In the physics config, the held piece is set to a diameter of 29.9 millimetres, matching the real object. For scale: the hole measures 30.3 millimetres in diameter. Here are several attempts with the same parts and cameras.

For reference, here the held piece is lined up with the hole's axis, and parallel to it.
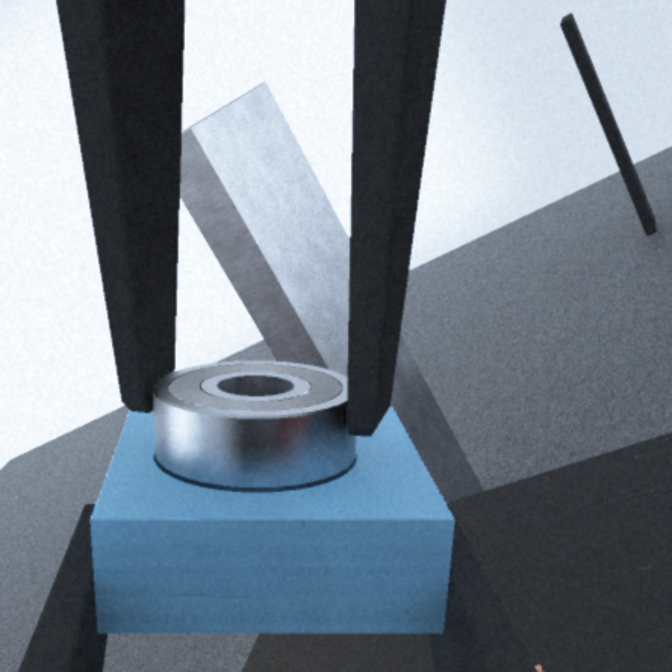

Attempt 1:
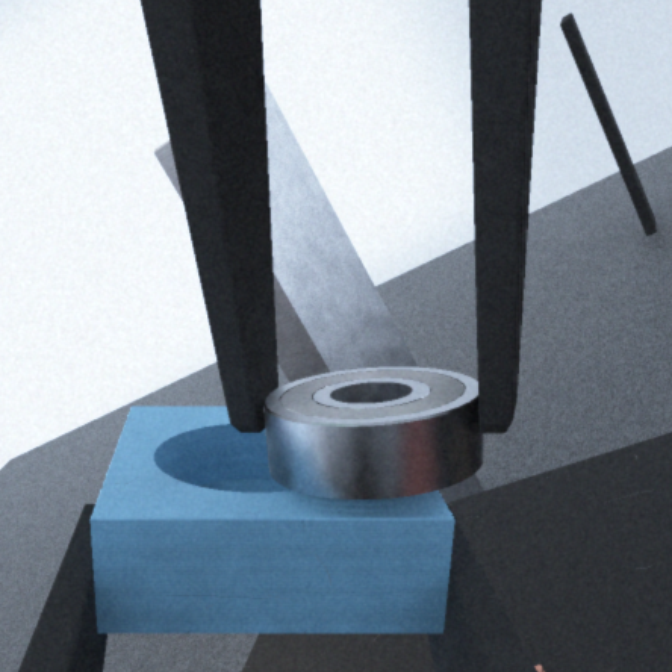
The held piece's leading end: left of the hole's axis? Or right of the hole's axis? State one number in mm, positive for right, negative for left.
17
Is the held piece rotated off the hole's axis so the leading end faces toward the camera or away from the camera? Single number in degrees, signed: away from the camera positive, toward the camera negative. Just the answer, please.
-1
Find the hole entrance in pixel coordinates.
(254, 454)

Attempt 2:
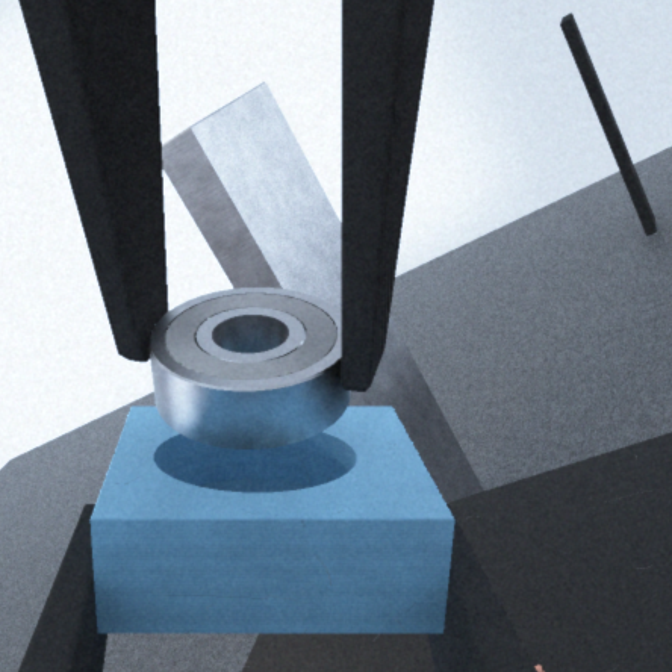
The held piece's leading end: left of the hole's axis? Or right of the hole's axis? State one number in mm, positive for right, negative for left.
0
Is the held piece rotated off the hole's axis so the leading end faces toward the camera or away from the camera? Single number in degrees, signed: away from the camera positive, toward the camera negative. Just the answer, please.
17
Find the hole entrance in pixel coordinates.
(254, 454)
